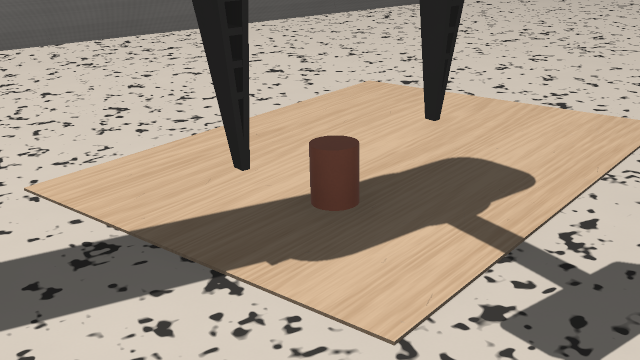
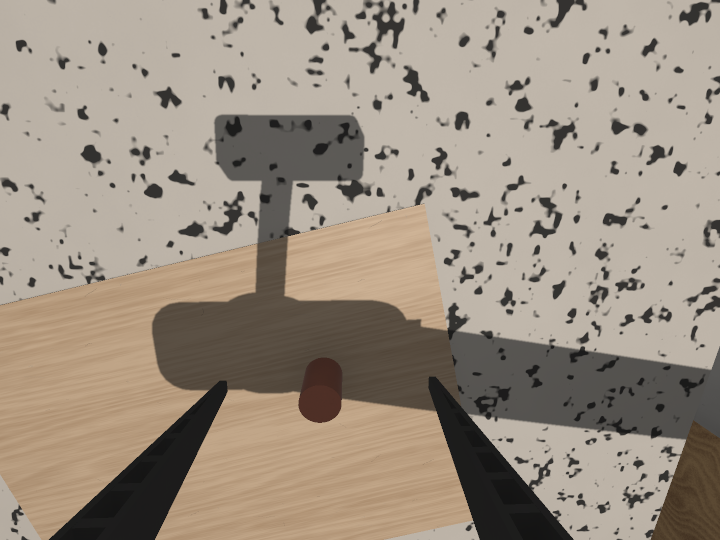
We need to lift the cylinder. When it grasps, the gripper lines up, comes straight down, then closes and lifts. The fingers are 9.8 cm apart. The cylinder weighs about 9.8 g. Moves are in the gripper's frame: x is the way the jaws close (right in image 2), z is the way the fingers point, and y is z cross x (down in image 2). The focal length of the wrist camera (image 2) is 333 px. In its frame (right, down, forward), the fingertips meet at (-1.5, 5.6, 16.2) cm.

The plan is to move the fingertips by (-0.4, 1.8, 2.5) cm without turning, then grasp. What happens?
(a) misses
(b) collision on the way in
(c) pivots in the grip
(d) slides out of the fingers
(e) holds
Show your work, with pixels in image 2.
Open fingertips: (238, 389) and (409, 385)
Their height above the table: 0.8 cm
Way in: clear.
The fingers overlap it by 2.0 cm from their tips.
Width at the pads: 2.1 cm
Once gripped, the pads press on it head-on.
Weight: about 9.8 g
Center of mass: (322, 388), 0.3 cm horizontally from the middle of where it's gripped
The pads can hold that.
Answer: e

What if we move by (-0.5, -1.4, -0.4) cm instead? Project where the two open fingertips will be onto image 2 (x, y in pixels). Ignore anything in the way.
(210, 364) and (422, 361)

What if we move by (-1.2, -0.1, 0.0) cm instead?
(201, 383) and (404, 379)

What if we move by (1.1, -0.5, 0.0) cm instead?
(248, 376) and (450, 372)

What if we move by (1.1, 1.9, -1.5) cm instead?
(244, 442) and (458, 436)

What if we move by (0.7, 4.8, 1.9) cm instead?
(259, 440) and (429, 436)
